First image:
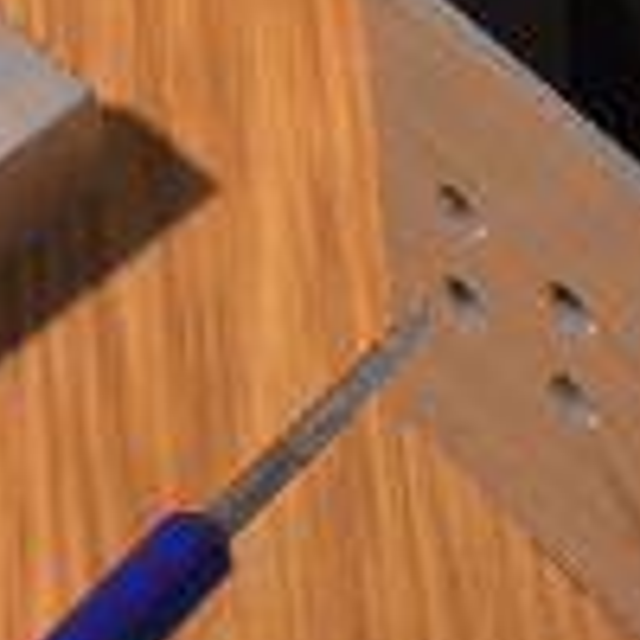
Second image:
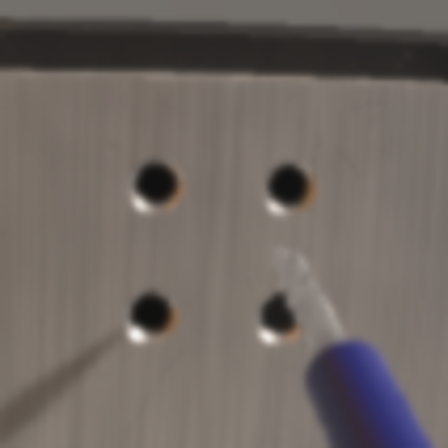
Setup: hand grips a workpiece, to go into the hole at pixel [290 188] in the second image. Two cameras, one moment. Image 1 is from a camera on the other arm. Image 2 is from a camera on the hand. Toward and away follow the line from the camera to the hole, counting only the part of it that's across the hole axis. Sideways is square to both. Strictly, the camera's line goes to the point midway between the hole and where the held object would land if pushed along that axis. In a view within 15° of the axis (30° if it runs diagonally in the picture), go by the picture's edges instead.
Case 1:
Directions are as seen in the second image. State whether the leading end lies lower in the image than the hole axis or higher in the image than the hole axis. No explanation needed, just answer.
Lower
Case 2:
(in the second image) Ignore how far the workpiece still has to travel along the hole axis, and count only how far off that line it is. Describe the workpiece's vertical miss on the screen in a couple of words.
Too far down
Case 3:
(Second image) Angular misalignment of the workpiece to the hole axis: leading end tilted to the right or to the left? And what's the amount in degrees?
0°
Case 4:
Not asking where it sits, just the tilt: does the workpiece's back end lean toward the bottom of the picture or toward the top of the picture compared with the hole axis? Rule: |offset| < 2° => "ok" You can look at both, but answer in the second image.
Down
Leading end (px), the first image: [428, 310]
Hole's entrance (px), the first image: [459, 211]
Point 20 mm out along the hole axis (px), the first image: [289, 340]
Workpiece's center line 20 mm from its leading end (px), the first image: [279, 462]
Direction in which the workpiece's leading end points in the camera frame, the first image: [0.59, -0.60, 0.53]
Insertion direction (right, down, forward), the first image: [0.70, -0.53, 0.48]
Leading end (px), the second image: [278, 246]
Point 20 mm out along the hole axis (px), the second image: [335, 231]
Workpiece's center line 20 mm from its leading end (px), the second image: [320, 328]
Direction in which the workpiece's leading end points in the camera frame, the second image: [0.00, -0.48, 0.88]
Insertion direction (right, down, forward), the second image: [0.00, -0.35, 0.94]
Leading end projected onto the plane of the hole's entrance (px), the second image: [263, 229]
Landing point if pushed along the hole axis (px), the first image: [494, 259]
